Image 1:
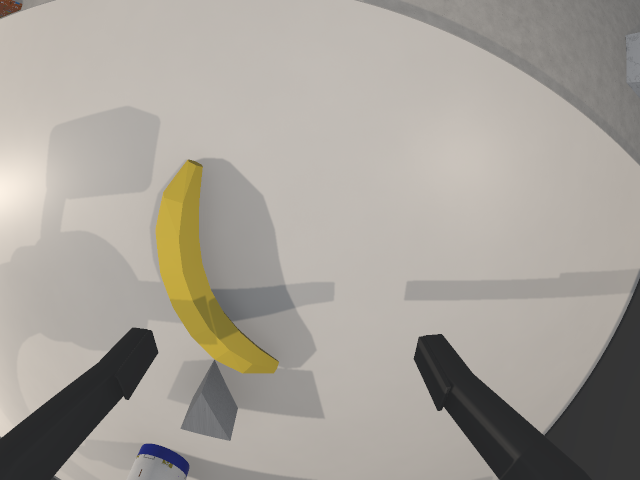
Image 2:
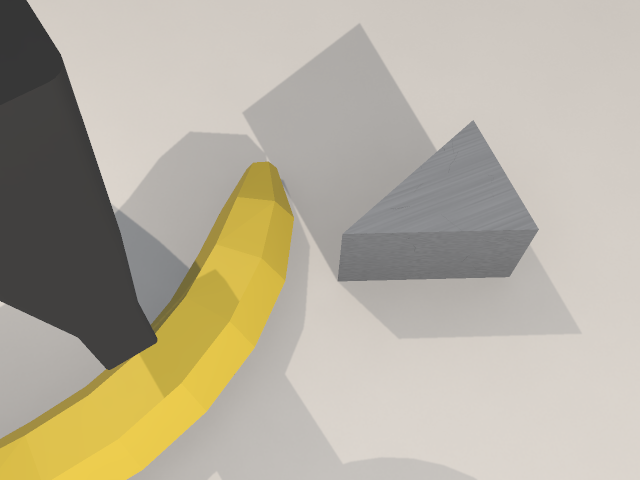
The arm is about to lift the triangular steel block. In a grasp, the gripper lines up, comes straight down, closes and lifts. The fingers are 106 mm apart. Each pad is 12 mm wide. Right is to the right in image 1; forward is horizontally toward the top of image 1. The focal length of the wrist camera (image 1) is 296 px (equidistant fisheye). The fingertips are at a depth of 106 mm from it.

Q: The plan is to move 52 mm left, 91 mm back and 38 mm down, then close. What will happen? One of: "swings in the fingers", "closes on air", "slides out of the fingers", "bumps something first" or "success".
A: success
